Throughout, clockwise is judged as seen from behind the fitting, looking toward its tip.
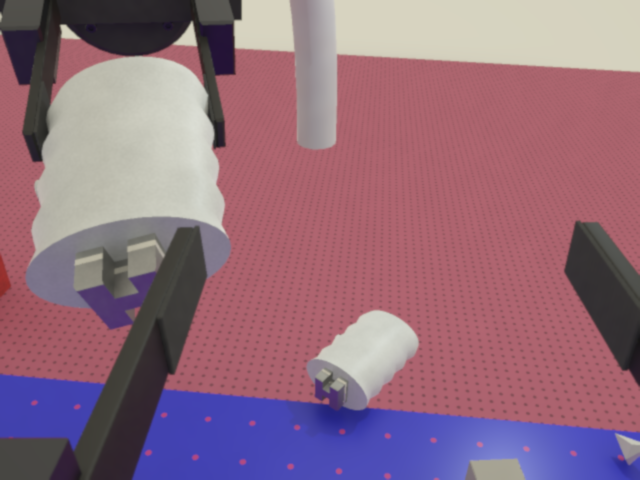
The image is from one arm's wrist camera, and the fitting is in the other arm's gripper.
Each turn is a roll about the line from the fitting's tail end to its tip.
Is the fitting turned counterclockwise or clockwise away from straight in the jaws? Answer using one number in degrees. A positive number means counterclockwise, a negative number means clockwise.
-14
